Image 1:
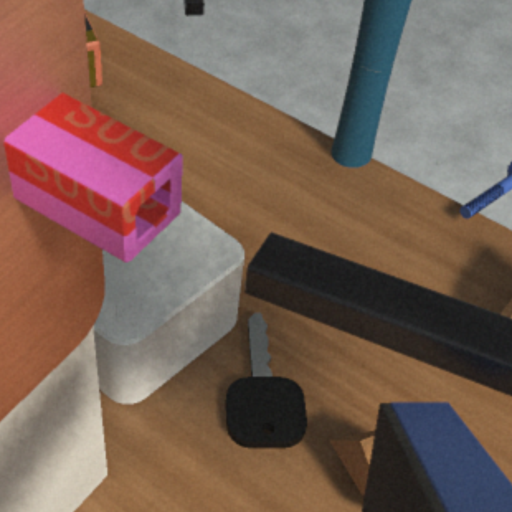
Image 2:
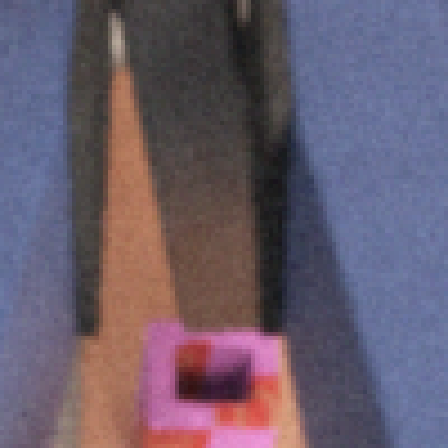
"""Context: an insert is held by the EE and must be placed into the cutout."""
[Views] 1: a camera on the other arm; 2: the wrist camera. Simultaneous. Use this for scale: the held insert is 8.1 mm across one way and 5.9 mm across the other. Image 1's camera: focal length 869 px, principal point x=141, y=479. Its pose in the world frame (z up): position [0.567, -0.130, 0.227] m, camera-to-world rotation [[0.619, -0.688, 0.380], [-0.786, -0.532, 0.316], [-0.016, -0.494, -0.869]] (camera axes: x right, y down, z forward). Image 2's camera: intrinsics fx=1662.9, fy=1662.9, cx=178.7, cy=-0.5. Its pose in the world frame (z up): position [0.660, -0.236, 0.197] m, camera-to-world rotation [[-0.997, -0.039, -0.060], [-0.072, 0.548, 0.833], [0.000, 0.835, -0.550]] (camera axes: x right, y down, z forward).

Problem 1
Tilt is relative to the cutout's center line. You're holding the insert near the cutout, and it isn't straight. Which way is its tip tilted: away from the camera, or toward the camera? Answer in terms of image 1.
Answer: toward
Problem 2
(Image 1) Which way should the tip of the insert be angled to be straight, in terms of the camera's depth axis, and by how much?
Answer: Away from the camera, 4.0°
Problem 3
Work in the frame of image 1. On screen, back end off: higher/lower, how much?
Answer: Higher, 7.6°
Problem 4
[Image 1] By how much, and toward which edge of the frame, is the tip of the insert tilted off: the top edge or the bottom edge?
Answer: 7.6° toward the bottom edge
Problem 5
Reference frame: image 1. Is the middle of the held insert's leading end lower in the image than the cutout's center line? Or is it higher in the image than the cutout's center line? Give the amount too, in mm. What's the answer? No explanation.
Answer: Higher, 0.5 mm
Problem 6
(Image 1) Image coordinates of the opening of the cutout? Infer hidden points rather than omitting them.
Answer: x=155, y=210
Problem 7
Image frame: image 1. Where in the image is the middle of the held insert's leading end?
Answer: x=257, y=262
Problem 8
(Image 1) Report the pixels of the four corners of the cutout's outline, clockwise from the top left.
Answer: x=136, y=210, x=172, y=177, x=172, y=210, x=137, y=242
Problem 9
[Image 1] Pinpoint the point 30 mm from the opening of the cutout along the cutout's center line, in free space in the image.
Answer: x=327, y=304
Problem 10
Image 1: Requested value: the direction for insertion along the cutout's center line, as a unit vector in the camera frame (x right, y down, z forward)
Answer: [-0.79, -0.53, 0.32]
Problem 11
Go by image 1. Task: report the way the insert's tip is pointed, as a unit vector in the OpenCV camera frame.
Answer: [-0.87, -0.41, 0.29]
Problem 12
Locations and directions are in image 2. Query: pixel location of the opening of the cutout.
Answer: x=213, y=372
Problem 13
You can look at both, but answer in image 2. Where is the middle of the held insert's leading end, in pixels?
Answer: x=223, y=303
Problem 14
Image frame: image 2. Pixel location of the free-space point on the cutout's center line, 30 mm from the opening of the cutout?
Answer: x=242, y=251
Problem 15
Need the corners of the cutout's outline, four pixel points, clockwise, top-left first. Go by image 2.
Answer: x=172, y=342, x=252, y=344, x=254, y=402, x=172, y=400
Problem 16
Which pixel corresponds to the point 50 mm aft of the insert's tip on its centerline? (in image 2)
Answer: x=185, y=44
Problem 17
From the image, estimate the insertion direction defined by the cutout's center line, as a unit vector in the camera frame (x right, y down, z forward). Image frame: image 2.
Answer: [-0.07, 0.55, 0.83]
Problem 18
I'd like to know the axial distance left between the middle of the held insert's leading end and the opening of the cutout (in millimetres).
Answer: 18.0 mm
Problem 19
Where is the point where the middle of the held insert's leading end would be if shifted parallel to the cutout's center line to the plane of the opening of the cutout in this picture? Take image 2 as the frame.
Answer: x=207, y=371
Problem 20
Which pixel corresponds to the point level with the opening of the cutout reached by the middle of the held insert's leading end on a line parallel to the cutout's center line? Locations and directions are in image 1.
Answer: x=157, y=208
